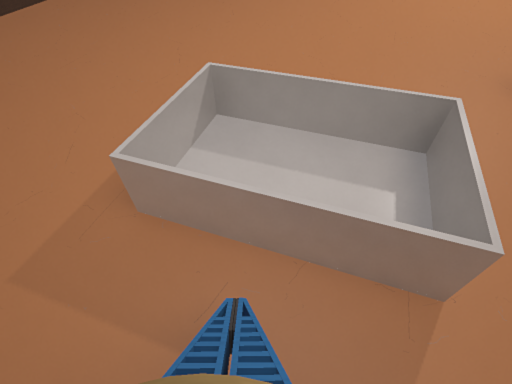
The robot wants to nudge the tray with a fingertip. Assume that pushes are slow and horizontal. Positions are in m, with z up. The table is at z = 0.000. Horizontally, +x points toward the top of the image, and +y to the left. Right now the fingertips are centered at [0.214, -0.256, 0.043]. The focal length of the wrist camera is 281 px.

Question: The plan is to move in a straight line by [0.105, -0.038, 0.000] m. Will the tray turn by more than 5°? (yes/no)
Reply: no

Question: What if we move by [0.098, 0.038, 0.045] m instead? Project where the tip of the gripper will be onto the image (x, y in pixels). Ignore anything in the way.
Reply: [171, 103]

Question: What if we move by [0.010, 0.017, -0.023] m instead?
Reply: [208, 305]
